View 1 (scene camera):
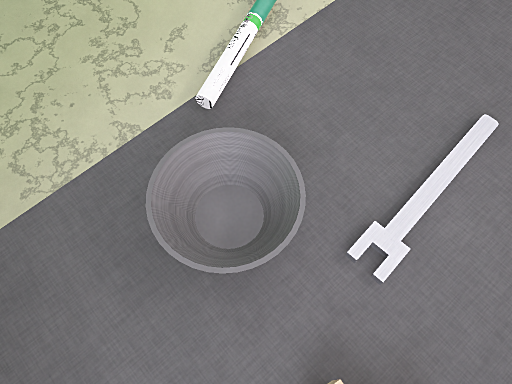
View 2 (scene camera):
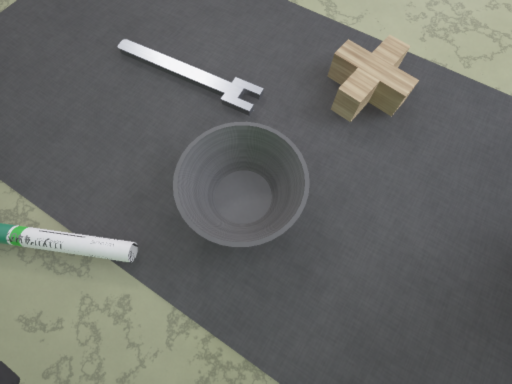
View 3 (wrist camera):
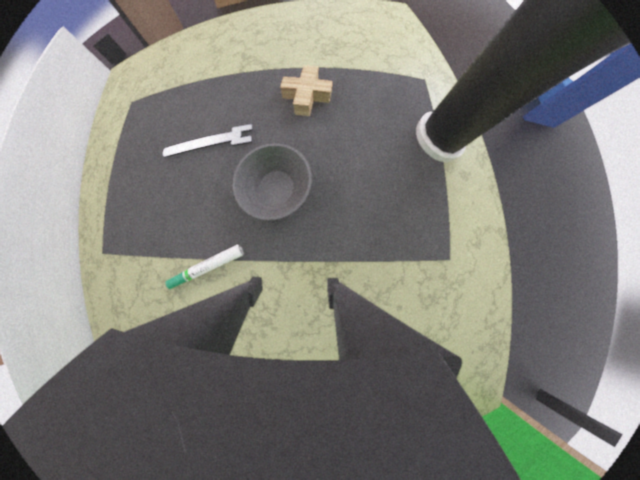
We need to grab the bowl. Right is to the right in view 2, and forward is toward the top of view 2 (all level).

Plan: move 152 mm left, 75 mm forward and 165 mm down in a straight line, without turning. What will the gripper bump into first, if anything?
The marker
